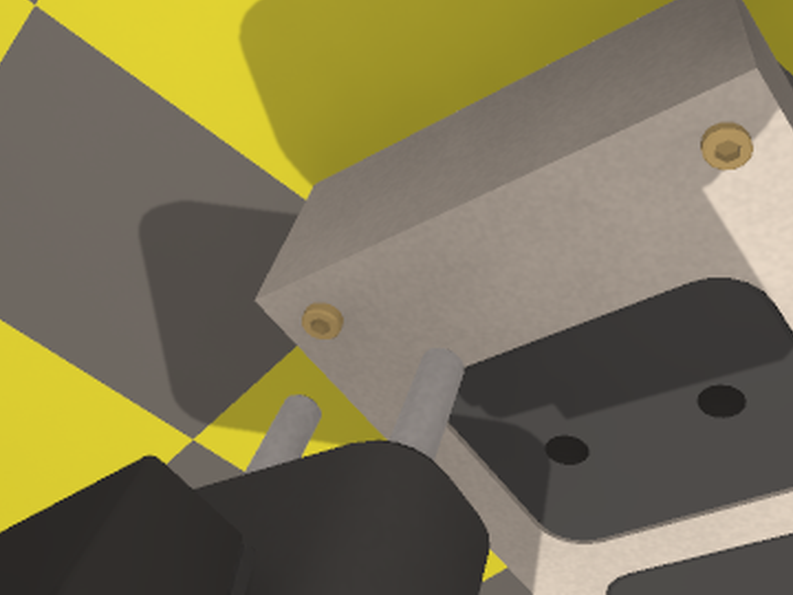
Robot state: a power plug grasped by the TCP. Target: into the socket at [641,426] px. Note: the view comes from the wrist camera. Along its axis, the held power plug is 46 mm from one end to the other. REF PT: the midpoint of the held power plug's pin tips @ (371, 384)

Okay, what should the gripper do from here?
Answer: Swing the power plug's back end 6° right and 2° away from the camera, pivoting on its tip. Move the power plug 29.1 mm right and 5.6 mm away from the camera. Then guide it straight in.

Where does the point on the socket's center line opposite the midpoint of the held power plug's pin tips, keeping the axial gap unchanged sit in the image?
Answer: (642, 465)

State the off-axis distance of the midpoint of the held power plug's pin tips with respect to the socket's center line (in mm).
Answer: 29.7
